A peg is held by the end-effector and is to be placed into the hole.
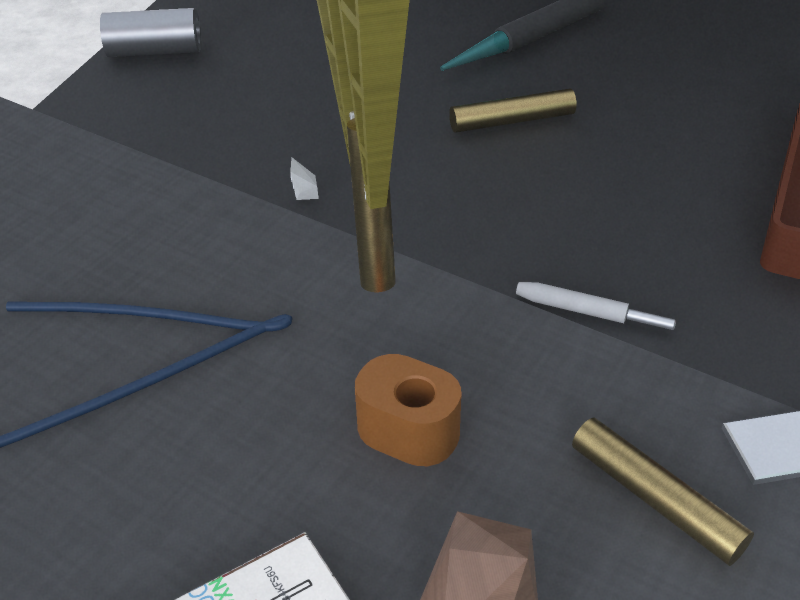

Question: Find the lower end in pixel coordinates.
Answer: (378, 282)
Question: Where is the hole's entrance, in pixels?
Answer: (415, 391)
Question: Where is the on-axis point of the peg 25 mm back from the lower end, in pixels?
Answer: (373, 219)
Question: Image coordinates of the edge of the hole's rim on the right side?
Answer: (434, 390)
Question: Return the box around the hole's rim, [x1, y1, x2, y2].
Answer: [396, 377, 434, 405]
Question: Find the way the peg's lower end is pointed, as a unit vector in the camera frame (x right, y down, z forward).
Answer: [0.05, 0.83, 0.56]
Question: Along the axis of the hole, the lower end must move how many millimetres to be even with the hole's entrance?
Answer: 9.1 mm
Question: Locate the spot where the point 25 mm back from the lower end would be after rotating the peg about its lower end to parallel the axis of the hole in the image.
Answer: (375, 225)
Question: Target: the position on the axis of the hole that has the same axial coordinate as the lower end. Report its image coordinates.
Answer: (415, 371)
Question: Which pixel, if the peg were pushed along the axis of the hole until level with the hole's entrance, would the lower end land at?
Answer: (378, 301)
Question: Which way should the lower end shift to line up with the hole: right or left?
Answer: right
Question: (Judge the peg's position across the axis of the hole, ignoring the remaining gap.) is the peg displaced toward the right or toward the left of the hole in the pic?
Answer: toward the left
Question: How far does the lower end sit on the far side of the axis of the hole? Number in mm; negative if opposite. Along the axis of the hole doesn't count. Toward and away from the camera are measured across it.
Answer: 42.7
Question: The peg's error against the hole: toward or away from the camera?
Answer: Away
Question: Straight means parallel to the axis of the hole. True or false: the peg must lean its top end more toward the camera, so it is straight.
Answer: True
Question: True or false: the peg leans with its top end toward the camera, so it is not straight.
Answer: False
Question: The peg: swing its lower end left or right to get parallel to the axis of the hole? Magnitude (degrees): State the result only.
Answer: left, 2°
